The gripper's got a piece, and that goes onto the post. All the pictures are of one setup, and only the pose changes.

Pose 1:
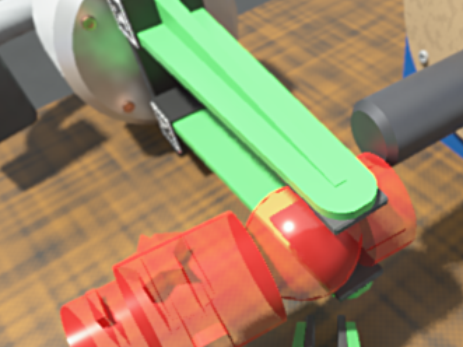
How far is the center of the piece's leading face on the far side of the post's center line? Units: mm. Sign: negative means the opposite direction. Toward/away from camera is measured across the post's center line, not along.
+6.0
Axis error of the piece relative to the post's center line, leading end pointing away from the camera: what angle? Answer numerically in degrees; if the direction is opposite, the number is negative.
-0.8
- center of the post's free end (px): [367, 138]
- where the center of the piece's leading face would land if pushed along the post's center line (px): [388, 197]

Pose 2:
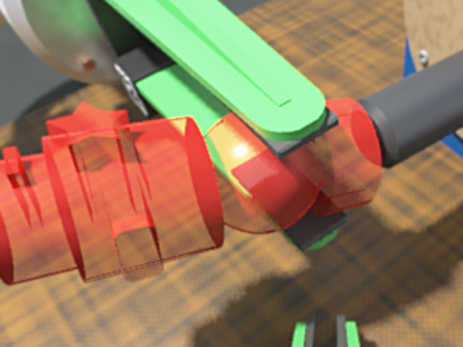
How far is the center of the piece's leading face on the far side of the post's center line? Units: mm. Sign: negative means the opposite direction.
+1.9
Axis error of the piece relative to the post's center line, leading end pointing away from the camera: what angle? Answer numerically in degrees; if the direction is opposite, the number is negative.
+3.2
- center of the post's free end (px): [367, 138]
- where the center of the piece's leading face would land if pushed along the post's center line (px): [367, 145]

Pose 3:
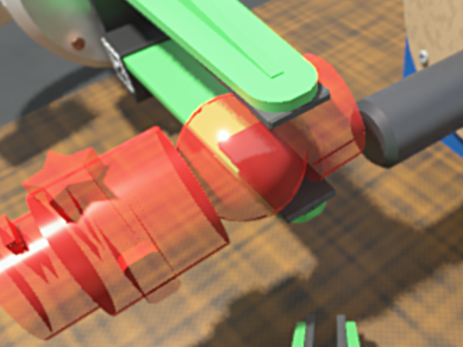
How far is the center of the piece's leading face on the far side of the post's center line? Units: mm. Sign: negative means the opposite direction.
-0.6
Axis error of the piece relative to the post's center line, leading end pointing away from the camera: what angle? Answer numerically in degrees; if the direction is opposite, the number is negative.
-1.8
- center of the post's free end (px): [367, 138]
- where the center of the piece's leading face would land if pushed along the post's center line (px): [350, 98]

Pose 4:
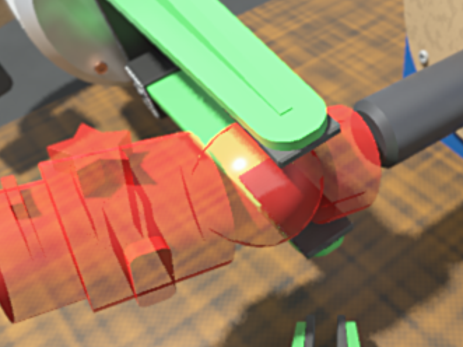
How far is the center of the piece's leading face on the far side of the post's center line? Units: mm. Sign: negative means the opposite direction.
+3.1
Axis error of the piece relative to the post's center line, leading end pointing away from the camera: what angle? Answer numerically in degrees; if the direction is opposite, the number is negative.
+9.0
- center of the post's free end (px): [367, 138]
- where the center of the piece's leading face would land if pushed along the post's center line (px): [366, 148]

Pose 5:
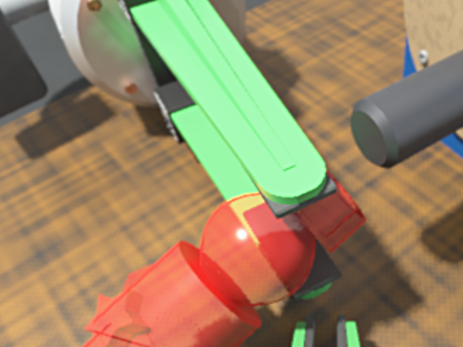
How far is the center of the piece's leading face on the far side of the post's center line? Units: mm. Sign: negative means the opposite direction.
+6.4
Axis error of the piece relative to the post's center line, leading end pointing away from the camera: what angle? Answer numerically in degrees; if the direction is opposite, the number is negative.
-15.8
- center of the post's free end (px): [367, 138]
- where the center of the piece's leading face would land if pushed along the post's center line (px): [367, 162]

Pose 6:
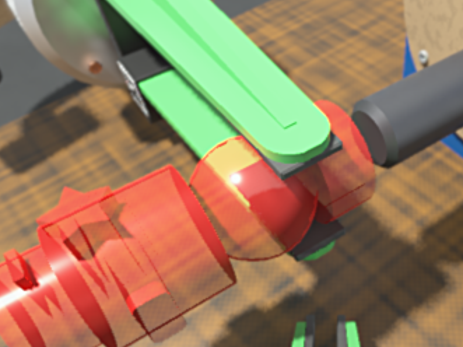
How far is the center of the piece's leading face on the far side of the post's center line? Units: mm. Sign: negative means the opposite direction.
0.0
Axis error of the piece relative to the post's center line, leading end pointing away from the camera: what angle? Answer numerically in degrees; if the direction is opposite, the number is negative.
0.0
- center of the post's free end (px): [367, 138]
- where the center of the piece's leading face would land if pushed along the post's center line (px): [367, 138]

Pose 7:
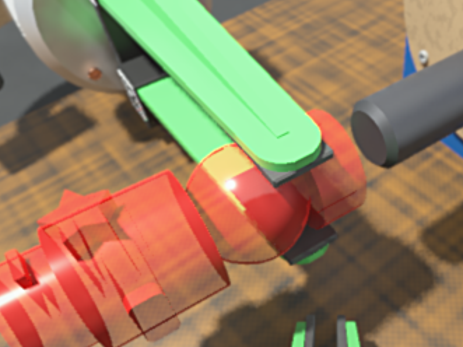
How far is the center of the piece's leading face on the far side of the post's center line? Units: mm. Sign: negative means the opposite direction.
+4.2
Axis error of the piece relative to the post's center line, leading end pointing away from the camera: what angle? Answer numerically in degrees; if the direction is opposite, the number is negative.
+0.6
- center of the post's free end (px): [367, 138]
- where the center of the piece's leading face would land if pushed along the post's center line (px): [362, 145]

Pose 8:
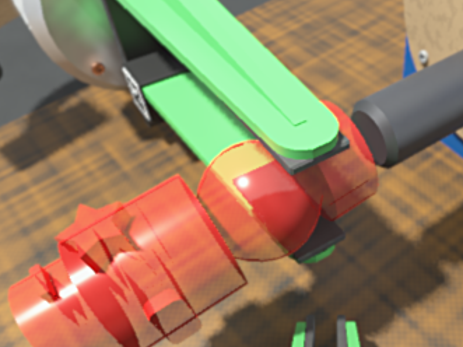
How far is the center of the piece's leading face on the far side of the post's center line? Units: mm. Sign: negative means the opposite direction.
+1.7
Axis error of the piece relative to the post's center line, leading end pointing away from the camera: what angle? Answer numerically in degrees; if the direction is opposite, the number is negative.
-3.8
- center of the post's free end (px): [367, 138]
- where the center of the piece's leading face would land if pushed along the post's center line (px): [364, 139]
